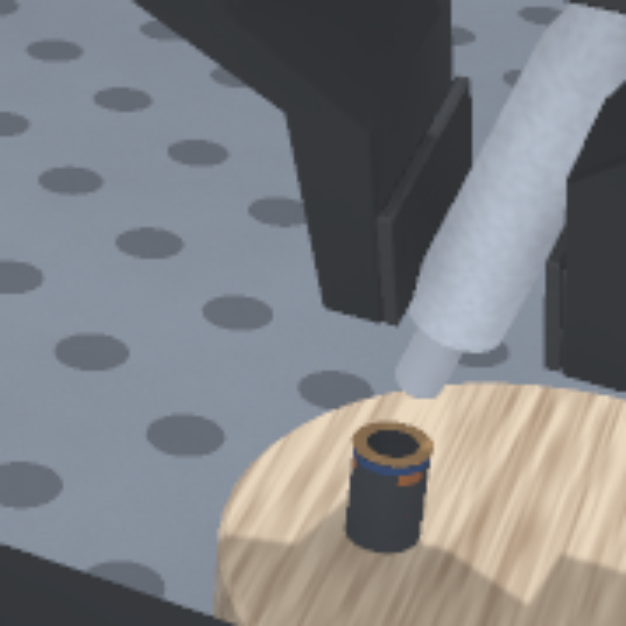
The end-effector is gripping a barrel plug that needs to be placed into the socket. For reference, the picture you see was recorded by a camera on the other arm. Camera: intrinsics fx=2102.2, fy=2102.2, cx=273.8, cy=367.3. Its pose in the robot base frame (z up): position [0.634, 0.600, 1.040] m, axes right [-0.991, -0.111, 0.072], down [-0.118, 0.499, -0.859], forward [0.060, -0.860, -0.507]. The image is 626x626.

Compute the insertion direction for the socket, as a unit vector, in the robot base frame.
[0.00, 0.00, -1.00]

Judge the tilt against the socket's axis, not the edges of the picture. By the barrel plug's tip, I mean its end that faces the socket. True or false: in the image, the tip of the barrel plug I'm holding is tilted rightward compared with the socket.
False

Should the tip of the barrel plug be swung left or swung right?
It should be swung right.

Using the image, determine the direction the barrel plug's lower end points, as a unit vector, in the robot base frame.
[0.29, -0.16, -0.94]

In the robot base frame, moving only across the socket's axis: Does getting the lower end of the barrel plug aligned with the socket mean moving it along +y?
No

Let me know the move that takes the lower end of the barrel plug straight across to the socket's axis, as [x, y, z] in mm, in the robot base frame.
[1.7, -1.9, 0.0]

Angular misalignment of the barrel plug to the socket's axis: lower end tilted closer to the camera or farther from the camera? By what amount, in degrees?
Farther, 10°

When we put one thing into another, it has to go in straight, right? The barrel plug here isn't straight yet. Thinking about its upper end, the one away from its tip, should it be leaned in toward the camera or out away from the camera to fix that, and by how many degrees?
Out away from the camera, 10 degrees.

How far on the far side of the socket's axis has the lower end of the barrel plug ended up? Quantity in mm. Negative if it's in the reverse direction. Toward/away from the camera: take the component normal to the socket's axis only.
-1.9

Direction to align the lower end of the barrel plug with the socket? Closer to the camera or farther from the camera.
Farther

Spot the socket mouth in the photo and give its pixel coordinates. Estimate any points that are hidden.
[393, 443]

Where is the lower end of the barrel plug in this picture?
[415, 386]

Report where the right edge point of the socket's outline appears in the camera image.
[419, 446]

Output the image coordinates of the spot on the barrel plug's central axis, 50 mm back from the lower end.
[617, 19]

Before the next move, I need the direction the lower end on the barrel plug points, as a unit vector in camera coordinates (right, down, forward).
[-0.34, 0.70, 0.63]

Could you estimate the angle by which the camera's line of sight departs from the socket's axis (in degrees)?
58°

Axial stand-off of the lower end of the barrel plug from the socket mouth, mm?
8.9 mm

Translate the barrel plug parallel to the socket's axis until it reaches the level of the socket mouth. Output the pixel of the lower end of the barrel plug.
[406, 454]

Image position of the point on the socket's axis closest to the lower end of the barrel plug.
[401, 375]

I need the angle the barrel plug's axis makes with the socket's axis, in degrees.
19°
